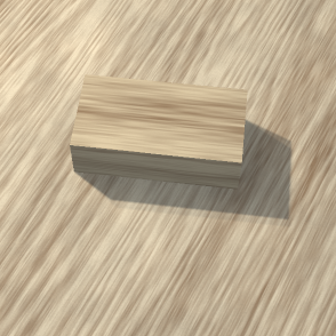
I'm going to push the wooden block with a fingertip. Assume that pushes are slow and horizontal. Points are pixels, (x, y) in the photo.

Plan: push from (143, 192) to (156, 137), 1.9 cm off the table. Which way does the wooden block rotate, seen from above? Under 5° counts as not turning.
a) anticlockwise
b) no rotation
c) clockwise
b
